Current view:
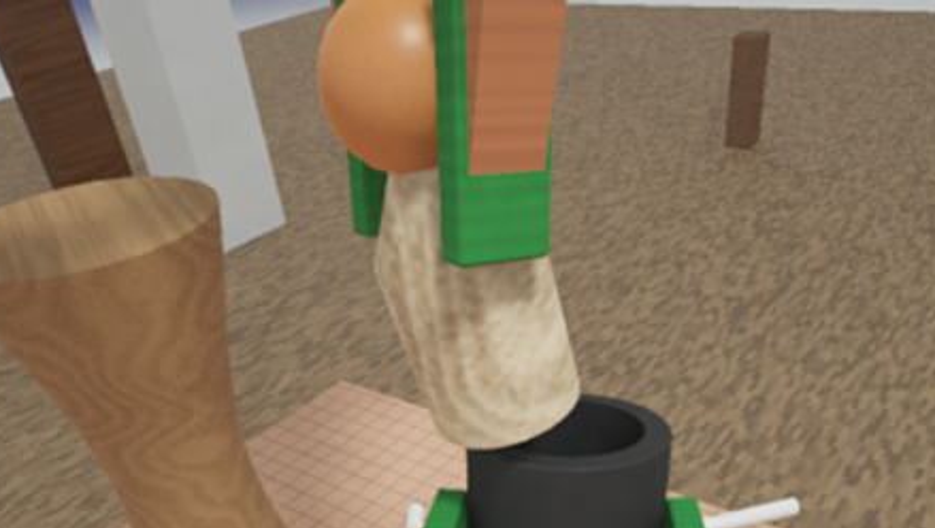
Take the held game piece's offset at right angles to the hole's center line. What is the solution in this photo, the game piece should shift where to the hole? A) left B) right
B
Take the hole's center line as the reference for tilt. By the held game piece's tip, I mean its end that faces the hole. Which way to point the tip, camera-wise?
Toward the camera.
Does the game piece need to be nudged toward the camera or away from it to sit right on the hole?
Away from it
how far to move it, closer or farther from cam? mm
farther, 7.1 mm
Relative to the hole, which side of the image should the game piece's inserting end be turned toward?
Left
